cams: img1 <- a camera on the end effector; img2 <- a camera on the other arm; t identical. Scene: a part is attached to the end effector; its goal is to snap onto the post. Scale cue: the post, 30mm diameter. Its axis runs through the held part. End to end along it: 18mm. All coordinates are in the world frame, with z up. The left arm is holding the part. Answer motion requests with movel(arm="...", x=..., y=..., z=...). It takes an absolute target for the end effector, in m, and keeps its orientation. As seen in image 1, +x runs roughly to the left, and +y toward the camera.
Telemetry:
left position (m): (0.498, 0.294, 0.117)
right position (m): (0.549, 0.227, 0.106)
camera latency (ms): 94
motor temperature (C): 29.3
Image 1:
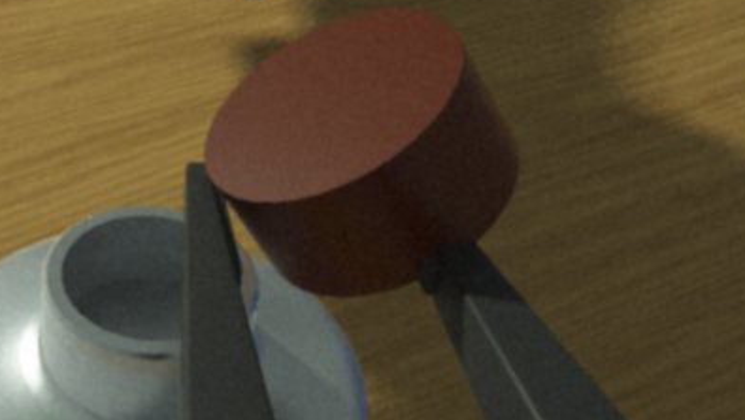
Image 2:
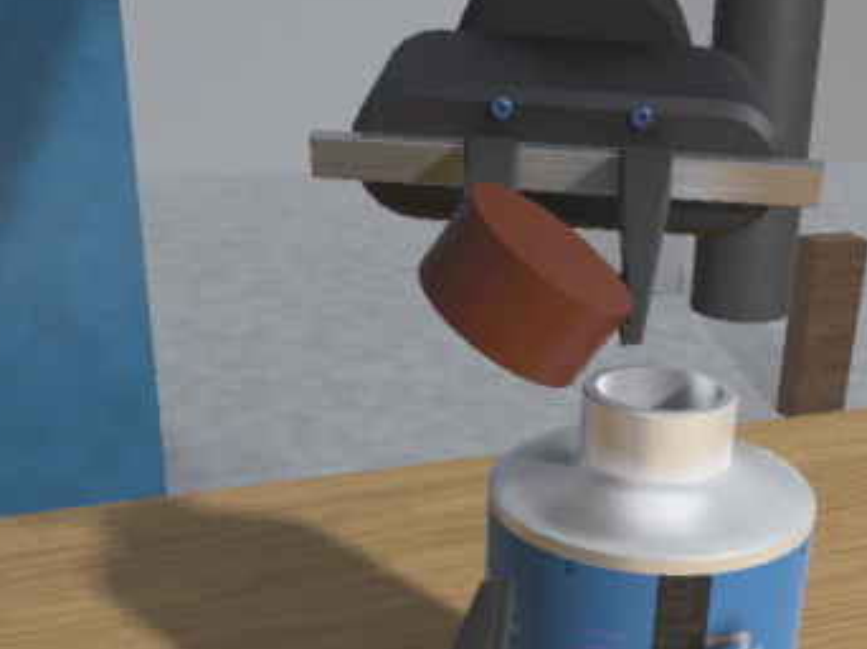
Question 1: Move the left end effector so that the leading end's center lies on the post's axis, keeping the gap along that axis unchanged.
movel(arm="left", x=0.529, y=0.301, z=0.117)
